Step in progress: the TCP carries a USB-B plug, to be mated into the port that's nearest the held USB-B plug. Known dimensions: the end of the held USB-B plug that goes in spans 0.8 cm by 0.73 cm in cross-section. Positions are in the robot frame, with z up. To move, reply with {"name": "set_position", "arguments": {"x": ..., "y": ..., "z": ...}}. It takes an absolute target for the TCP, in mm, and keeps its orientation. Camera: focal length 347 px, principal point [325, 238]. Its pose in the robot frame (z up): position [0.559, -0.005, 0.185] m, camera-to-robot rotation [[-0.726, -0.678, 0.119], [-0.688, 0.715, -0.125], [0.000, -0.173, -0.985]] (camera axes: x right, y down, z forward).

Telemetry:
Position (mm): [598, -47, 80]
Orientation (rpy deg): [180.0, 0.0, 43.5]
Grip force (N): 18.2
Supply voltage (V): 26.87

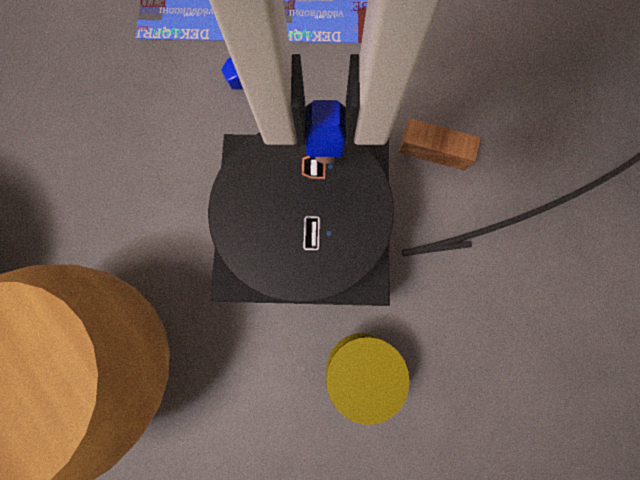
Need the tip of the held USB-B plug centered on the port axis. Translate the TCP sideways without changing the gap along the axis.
{"name": "set_position", "arguments": {"x": 599, "y": -42, "z": 80}}
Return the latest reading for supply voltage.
26.87 V
